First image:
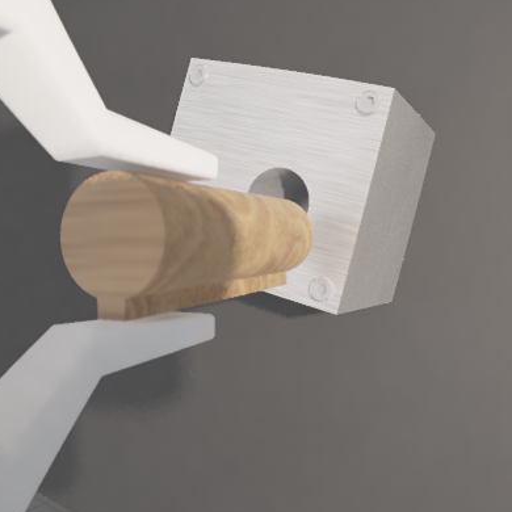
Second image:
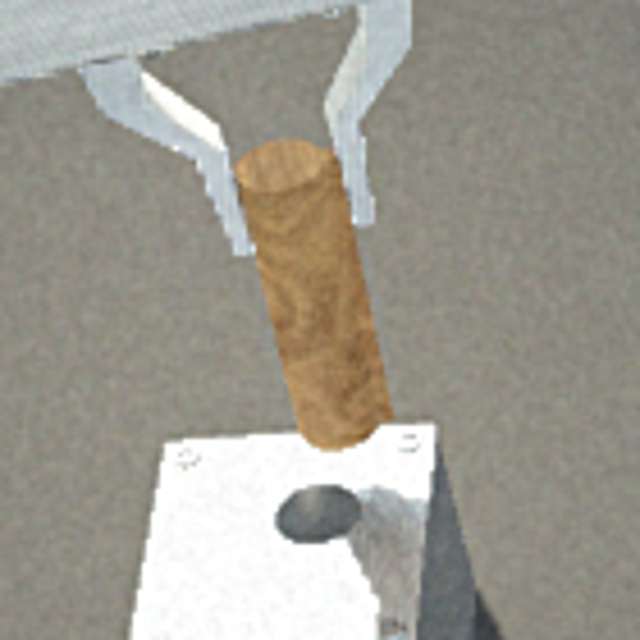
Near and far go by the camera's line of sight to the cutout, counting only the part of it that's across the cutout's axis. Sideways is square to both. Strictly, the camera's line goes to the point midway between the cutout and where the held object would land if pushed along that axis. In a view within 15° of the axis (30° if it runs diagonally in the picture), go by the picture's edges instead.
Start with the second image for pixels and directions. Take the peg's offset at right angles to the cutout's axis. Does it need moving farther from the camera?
No.
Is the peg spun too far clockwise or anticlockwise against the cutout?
anticlockwise
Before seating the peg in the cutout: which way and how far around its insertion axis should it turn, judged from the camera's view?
clockwise 15°
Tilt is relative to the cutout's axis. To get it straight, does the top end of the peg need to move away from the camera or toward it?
Toward
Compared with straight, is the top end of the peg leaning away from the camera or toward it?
Away
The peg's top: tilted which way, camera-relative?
Away from the camera.
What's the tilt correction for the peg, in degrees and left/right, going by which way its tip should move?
3° right
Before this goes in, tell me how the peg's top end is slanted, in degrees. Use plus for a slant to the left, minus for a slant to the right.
-3°
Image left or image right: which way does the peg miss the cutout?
Image right
